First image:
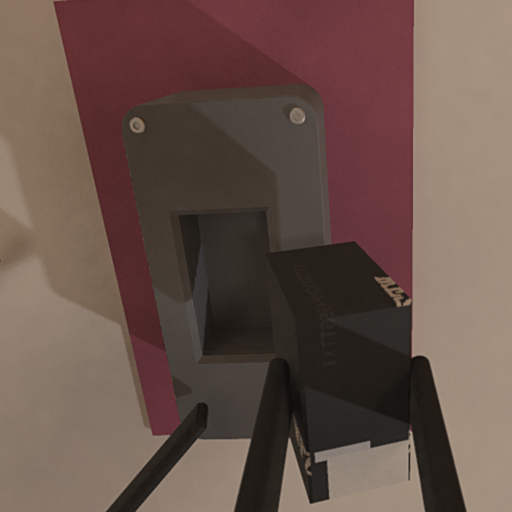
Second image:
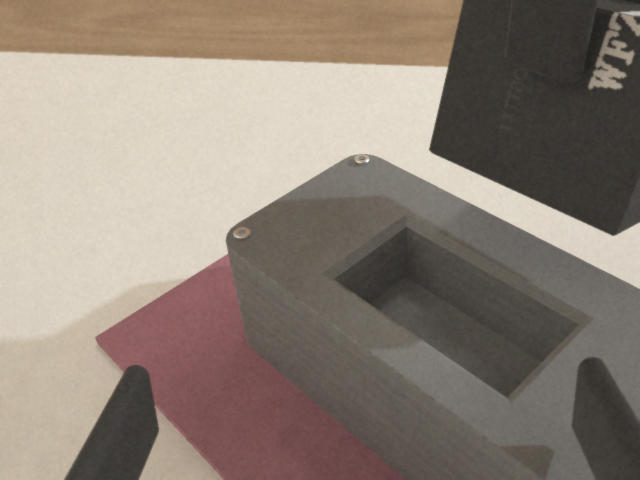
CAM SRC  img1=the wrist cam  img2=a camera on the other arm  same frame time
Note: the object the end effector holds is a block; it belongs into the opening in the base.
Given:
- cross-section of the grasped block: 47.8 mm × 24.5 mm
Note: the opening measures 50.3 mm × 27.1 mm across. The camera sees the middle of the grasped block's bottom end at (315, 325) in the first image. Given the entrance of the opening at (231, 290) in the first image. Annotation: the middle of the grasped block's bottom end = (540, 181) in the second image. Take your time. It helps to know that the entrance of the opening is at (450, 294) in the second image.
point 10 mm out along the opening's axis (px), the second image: (453, 263)
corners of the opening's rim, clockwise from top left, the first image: (176, 217), (265, 213), (280, 356), (200, 358)

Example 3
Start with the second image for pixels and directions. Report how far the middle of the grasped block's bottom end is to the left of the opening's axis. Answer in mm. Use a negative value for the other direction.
-17

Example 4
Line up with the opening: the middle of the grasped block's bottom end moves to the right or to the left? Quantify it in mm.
17 mm left

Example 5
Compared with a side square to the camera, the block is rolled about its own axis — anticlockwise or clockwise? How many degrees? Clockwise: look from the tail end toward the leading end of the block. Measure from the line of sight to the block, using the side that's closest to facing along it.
24 deg clockwise

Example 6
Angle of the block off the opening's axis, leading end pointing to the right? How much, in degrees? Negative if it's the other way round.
-8
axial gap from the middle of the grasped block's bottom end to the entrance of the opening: 19 mm
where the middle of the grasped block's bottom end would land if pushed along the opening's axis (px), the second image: (529, 242)
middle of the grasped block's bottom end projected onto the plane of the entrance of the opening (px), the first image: (318, 295)

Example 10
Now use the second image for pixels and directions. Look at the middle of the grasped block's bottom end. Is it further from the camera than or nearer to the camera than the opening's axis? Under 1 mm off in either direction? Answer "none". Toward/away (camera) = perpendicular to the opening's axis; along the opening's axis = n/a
further

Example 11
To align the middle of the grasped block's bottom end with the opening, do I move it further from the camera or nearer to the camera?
nearer
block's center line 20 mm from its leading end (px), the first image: (334, 361)
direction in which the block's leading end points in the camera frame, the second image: [-0.14, 0.87, 0.47]
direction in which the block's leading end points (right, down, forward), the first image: [-0.24, -0.34, 0.91]
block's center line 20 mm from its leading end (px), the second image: (567, 97)

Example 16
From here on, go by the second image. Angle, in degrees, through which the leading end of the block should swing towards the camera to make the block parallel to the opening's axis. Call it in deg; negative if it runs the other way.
-15

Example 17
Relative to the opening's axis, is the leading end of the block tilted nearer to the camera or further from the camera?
nearer
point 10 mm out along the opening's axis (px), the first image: (224, 305)

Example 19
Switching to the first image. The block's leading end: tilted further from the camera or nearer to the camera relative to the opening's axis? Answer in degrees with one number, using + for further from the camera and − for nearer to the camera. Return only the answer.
+7
